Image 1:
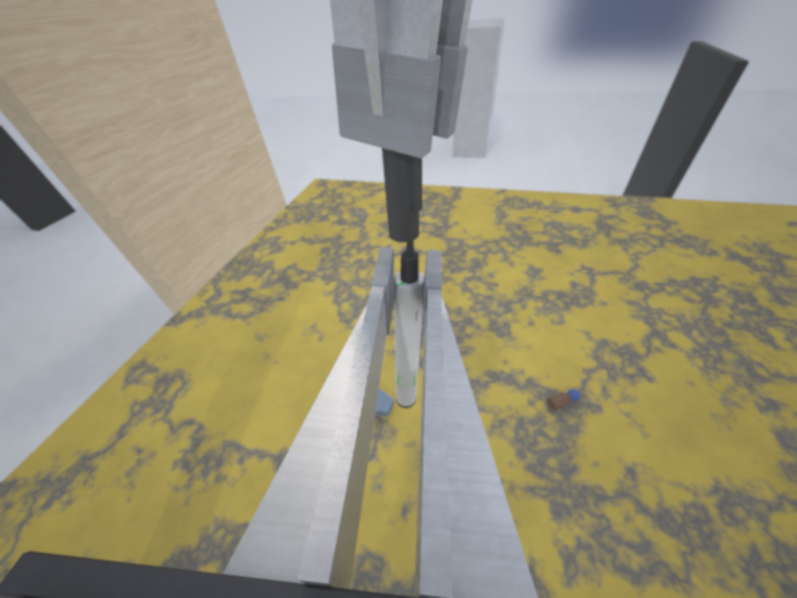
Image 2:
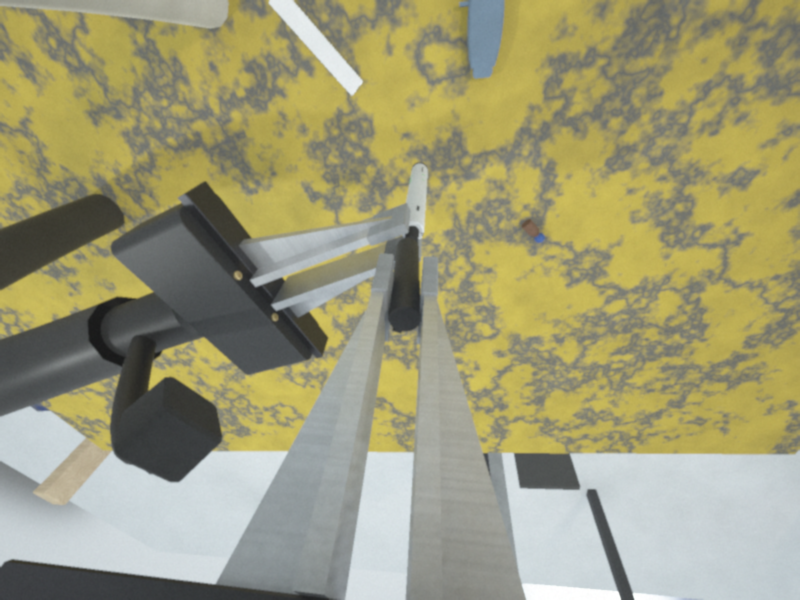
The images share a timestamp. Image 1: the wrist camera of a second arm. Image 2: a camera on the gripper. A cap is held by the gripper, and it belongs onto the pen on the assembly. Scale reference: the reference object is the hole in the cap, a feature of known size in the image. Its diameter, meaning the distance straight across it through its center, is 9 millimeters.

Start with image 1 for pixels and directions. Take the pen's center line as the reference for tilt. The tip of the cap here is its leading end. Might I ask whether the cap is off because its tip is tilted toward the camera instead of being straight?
Yes
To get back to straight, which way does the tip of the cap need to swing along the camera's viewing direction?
Away from the camera
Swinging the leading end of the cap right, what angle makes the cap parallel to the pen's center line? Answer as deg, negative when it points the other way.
-3
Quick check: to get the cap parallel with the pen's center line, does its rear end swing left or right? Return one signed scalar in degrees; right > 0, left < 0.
3
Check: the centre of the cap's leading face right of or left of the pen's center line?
left
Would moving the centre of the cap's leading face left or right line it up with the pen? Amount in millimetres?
right, 2.2 mm
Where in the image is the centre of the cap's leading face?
[404, 235]
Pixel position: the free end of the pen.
[410, 238]
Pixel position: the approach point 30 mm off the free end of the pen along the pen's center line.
[412, 152]
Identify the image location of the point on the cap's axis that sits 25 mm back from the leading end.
[400, 162]
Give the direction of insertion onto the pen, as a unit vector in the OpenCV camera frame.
[0.00, 0.71, 0.71]
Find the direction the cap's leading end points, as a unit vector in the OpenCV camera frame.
[0.05, 0.76, 0.65]
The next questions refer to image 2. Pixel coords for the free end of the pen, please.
[410, 250]
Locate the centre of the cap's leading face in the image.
[407, 247]
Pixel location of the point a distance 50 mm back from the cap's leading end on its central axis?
[405, 309]
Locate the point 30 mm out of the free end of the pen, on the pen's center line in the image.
[405, 286]
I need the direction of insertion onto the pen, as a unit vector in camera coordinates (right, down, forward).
[0.09, -0.64, 0.76]
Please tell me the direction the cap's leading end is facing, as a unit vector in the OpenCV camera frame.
[0.04, -0.58, 0.82]
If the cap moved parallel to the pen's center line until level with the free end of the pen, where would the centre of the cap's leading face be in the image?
[407, 246]
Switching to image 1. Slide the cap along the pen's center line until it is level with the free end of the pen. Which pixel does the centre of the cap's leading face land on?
[404, 238]
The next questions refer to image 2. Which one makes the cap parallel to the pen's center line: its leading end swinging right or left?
right
